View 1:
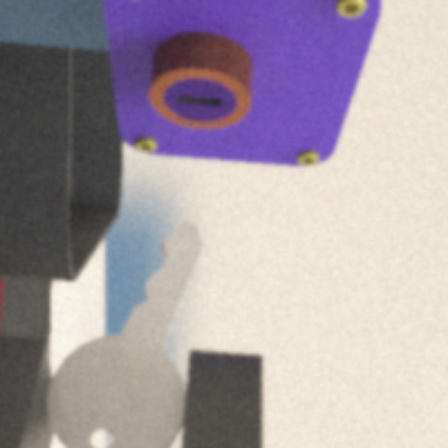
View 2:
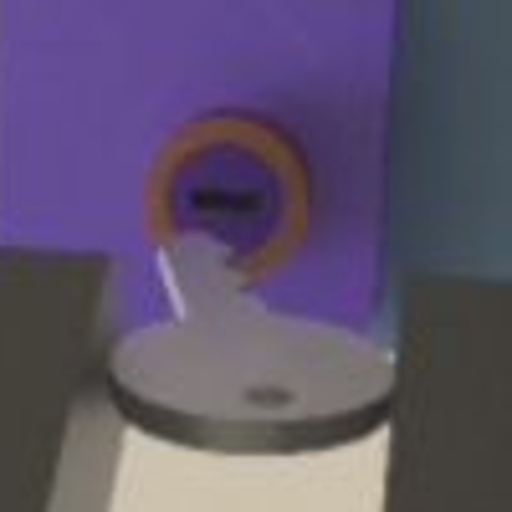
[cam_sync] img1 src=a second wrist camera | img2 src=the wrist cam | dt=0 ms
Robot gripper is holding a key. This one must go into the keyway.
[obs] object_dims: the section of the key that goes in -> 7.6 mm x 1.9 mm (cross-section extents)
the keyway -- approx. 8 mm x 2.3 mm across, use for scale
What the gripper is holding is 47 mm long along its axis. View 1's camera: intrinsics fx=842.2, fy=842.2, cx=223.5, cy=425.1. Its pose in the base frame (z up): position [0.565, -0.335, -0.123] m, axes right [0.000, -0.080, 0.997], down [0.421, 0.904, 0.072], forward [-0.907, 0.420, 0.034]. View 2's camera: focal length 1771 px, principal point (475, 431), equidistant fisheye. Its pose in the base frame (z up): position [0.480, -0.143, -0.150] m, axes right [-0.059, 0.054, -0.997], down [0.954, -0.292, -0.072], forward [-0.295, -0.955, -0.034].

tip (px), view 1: (189, 225)
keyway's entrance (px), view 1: (200, 100)
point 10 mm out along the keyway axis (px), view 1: (196, 149)
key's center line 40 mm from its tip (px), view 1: (107, 426)
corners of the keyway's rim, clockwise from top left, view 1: (178, 95), (222, 99), (221, 106), (178, 102)
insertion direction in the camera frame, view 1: [0.06, -0.98, 0.21]
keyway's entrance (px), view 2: (224, 200)
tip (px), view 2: (194, 243)
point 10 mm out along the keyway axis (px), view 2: (211, 221)
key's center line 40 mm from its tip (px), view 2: (262, 402)
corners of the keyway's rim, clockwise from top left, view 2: (189, 188), (260, 192), (259, 213), (188, 208)
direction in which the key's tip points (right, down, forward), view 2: [-0.27, -0.41, 0.87]
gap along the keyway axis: 24.3 mm
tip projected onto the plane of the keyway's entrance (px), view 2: (226, 190)
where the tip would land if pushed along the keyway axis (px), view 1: (198, 104)
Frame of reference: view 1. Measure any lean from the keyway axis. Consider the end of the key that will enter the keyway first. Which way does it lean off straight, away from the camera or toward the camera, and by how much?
Away from the camera, 3°
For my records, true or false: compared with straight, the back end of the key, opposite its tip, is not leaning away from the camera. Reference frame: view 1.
True
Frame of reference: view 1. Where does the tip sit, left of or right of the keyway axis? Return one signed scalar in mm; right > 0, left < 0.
-0.2
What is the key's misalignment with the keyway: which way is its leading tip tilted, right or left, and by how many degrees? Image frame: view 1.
Right, 16 degrees
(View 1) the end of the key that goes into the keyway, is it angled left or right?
right
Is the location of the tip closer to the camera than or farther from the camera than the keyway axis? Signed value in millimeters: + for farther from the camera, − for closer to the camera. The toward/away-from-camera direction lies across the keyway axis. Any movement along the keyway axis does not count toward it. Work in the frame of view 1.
1.1
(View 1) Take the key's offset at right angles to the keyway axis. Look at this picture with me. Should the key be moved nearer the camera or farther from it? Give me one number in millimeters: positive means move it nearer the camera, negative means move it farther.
+1.1 mm
